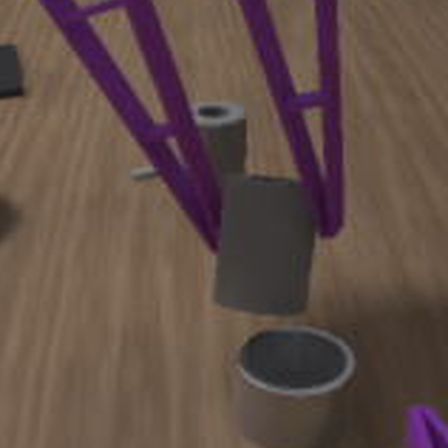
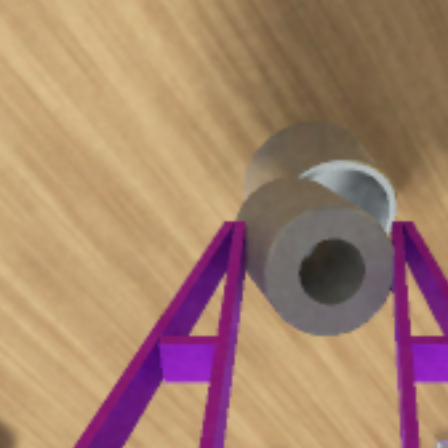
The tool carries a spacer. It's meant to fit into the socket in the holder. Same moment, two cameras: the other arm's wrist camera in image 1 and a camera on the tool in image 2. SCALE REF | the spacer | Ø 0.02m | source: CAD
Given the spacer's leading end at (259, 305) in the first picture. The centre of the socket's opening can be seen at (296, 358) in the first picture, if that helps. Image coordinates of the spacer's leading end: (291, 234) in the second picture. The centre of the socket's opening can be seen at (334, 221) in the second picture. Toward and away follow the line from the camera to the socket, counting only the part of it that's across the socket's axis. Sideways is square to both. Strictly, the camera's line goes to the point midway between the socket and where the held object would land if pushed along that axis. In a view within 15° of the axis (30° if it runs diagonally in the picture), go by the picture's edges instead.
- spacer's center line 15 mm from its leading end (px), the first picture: (267, 235)
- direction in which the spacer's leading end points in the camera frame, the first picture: [-0.10, 0.95, 0.29]
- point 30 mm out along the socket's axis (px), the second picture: (400, 318)
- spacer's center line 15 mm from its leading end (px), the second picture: (312, 253)
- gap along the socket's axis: 7.6 mm
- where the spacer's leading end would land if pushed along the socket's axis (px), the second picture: (277, 211)
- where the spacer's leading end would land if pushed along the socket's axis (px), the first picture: (258, 335)

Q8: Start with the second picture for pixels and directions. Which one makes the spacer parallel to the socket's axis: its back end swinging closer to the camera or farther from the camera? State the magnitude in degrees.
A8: 21° farther

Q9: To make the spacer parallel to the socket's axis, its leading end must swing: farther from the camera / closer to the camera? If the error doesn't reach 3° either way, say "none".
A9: closer

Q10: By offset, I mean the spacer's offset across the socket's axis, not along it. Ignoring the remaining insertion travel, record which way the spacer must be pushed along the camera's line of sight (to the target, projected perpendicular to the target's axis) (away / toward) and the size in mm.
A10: Away, 8.8 mm

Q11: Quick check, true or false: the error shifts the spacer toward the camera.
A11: True

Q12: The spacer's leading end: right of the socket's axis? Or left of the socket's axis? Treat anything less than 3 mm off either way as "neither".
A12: left

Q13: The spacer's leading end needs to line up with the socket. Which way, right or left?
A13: right

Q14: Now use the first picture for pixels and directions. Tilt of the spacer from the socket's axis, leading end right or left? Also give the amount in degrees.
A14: 4° left
